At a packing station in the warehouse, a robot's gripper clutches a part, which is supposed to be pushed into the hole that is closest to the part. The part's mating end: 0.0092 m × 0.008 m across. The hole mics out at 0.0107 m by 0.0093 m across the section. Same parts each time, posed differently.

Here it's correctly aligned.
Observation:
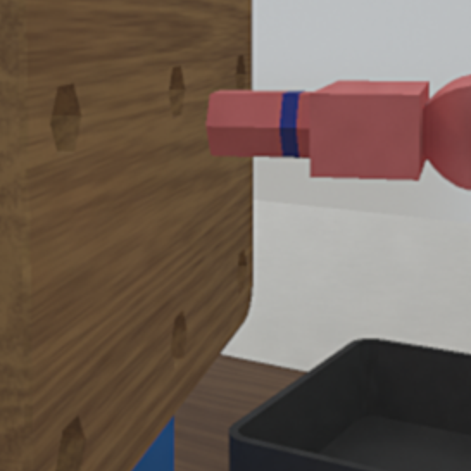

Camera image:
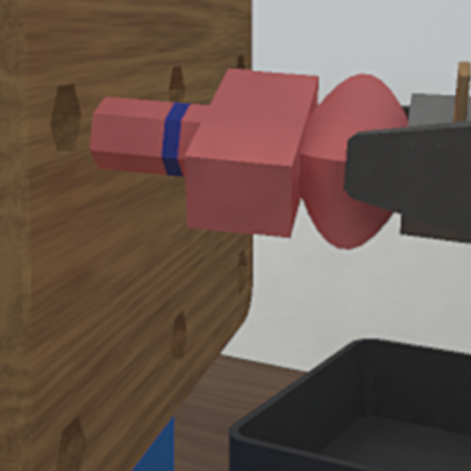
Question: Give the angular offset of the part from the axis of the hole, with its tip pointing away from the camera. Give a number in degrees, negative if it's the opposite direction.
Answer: -3
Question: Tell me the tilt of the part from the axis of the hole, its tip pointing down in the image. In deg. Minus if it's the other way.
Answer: -4
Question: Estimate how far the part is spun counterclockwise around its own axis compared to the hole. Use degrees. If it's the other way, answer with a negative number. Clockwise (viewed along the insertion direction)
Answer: 22
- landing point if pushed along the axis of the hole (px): (55, 131)

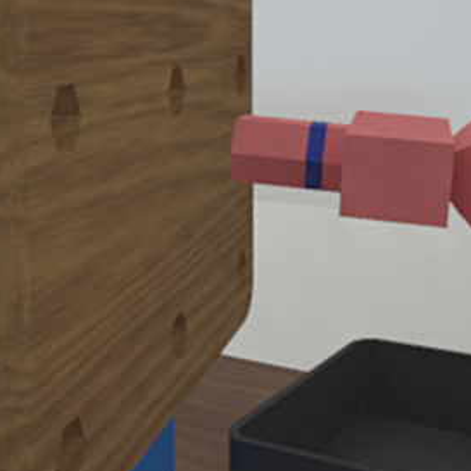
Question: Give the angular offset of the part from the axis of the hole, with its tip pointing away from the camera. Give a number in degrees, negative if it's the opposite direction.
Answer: -4
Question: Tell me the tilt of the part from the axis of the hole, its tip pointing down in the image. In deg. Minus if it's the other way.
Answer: -4
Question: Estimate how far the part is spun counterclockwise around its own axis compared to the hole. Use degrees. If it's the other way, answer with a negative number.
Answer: 1
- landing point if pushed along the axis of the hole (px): (67, 143)

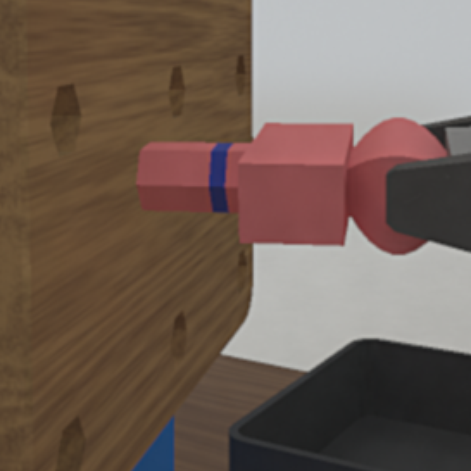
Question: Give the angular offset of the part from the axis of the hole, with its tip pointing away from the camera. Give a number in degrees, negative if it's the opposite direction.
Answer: -4
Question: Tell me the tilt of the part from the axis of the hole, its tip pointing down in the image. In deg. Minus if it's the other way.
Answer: 1
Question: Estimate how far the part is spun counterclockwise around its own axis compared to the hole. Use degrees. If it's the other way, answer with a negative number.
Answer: 5
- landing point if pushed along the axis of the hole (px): (65, 173)

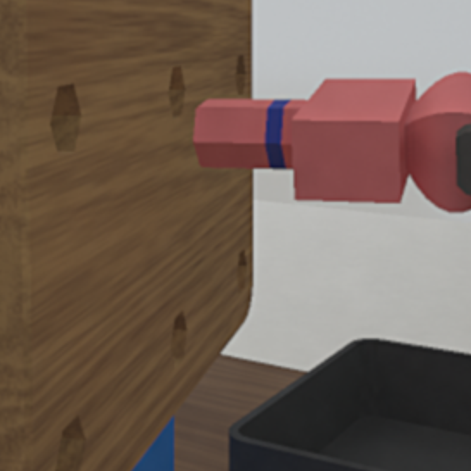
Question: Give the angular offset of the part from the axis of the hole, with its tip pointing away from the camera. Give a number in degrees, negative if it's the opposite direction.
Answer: 1
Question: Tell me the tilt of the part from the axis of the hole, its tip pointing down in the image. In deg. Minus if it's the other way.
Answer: 0
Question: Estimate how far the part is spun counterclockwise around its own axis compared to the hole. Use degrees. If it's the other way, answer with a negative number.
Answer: 8
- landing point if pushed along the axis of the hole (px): (70, 129)

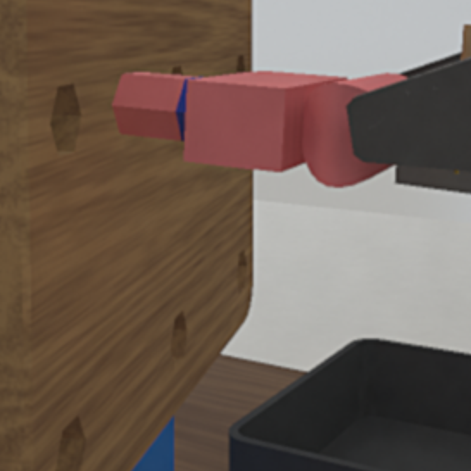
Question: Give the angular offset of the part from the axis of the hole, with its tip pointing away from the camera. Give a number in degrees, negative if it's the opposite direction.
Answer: 9
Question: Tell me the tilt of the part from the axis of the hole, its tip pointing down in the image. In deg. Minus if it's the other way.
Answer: -4
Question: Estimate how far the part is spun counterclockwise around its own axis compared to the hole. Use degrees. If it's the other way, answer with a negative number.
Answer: 0
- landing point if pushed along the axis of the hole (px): (73, 101)

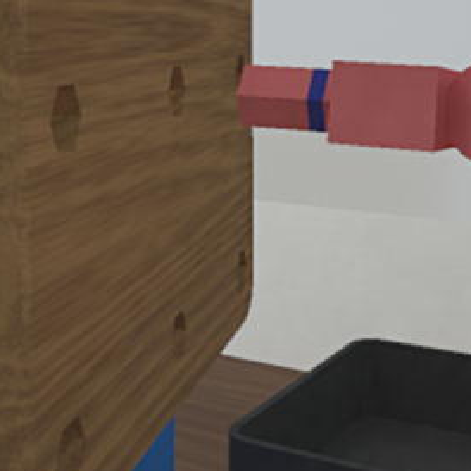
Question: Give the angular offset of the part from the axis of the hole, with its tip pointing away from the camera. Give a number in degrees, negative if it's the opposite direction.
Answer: 7
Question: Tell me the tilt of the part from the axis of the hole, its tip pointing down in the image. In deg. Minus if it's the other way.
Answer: -3
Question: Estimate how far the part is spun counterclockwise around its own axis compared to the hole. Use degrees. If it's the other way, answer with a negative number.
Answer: -5
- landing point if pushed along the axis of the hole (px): (77, 93)

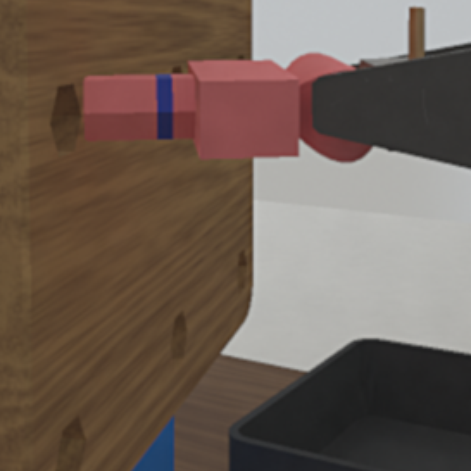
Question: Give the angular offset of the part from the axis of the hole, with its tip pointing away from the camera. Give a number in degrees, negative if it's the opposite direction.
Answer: -20
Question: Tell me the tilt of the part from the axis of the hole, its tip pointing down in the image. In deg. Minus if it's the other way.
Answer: 2
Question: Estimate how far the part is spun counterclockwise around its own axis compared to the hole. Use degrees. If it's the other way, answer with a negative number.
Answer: 4
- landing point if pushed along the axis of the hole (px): (63, 107)
